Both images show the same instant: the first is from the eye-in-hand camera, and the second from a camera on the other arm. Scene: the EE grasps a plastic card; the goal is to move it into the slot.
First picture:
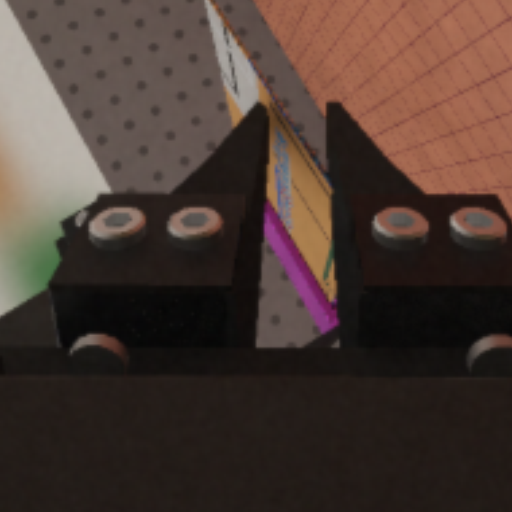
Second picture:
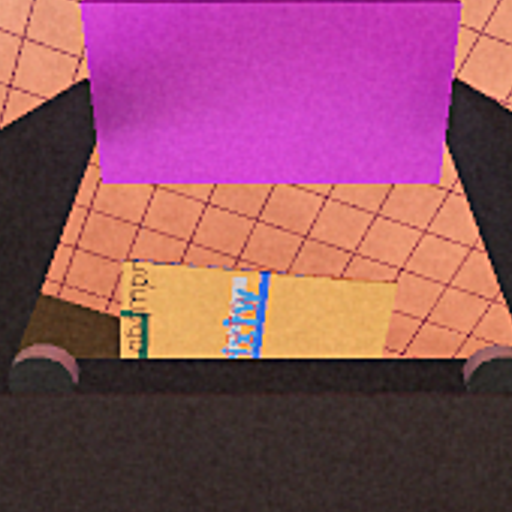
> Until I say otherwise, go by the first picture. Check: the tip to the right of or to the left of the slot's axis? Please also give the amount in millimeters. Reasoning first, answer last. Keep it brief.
Tip at (283, 220), slot at (291, 233)
Gap along the axis ≈ 21.5 mm
Pushed straight in, it lands at (287, 243)
Its miss has a component of 5.5 px to the left
Scale that way ≈ 3.04 px/mm
Offset = 5.5 / 3.04 = 1.8 mm
Answer: 1.8 mm left
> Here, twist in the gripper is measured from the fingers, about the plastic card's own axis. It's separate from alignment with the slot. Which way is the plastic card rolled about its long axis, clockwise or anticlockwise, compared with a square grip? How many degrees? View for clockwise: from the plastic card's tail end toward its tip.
31° anticlockwise
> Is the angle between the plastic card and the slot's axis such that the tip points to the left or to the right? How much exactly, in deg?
1° left
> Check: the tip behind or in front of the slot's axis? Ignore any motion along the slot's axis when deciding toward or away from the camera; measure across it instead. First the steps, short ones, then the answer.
The first picture: tip at (283, 220), slot at (291, 233)
The second picture: tip at (260, 271), slot at (271, 171)
Let g be the gap along the axis, d the offset away from the first picture's camera, and s the offset to the right in the first picture
s ≈ -1.8 mm
In the first picture it looks 4.0 mm out along the axis: 0.31 g + 0.95 d + 0.01 s = 4.0
In the second picture it looks 19.0 mm out along the axis: 0.81 g - 0.22 d - 0.55 s = 19.0
Solving: g = 21.5 mm, d = -2.8 mm
Answer: in front
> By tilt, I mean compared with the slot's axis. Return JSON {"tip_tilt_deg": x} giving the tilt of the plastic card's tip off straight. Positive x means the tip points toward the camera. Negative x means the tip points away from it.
{"tip_tilt_deg": -6}
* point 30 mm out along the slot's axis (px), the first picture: (286, 200)
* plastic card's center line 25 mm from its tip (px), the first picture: (282, 197)
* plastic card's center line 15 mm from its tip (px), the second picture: (254, 327)
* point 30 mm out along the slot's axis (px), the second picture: (271, 292)
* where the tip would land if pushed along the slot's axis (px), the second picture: (260, 180)
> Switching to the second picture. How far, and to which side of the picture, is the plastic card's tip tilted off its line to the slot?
6° to the right
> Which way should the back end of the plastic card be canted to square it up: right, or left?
It should be canted right.
